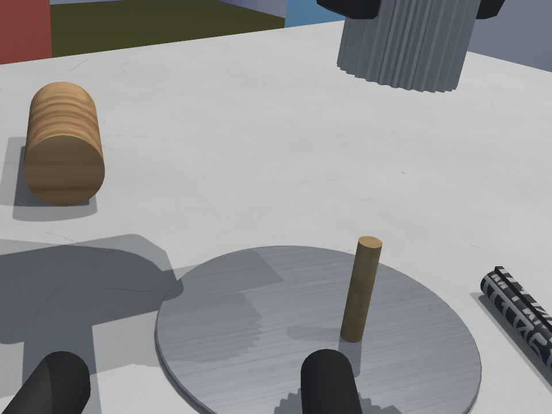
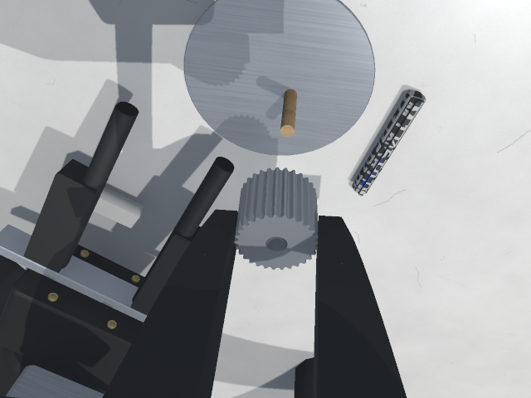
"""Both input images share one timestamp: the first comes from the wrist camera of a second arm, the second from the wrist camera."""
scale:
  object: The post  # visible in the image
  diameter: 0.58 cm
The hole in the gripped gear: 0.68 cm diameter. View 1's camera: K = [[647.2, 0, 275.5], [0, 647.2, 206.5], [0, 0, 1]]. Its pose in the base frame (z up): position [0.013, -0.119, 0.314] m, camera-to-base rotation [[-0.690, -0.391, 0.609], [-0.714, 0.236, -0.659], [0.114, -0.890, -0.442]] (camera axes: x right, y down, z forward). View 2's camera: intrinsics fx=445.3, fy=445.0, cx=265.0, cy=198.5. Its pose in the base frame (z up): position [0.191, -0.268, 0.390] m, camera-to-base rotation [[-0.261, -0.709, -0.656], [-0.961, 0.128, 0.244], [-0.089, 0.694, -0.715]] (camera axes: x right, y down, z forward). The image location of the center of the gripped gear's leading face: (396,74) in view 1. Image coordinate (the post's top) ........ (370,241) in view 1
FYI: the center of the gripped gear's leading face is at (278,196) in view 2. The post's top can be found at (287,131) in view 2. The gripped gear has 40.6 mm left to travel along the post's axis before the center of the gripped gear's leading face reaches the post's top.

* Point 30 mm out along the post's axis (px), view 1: (394,123)
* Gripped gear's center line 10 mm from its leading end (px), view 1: (407,27)
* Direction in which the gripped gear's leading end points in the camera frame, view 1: [-0.15, 0.89, 0.42]
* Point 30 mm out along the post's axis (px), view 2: (282,179)
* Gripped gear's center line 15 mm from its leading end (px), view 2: (277,229)
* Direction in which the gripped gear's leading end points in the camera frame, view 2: [0.05, -0.69, 0.72]
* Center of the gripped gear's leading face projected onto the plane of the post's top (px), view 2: (285,127)
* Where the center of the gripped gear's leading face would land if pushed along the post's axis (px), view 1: (363,239)
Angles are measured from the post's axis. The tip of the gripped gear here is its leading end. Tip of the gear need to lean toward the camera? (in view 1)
No
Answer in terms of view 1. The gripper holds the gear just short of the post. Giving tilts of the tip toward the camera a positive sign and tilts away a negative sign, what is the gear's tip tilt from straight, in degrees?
+2°
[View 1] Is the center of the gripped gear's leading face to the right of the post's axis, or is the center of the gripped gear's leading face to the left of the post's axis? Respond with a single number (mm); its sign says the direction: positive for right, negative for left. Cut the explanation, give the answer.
-1.8
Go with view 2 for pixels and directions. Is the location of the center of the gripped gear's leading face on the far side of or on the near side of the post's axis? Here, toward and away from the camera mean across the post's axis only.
Near side
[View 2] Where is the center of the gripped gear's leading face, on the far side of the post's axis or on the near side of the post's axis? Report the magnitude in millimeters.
Near side, 1.6 mm
